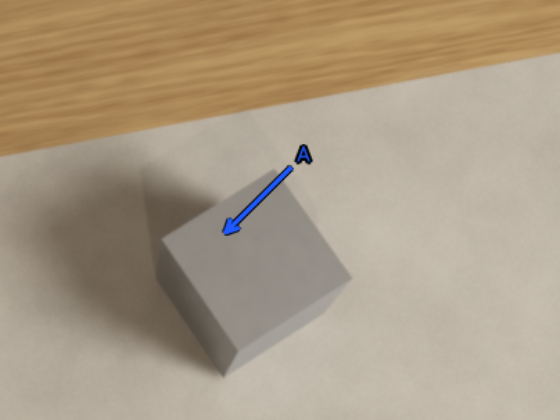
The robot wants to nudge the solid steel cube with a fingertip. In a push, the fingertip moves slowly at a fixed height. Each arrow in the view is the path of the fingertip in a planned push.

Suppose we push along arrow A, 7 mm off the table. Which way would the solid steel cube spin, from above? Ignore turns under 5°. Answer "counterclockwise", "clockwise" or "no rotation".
counterclockwise
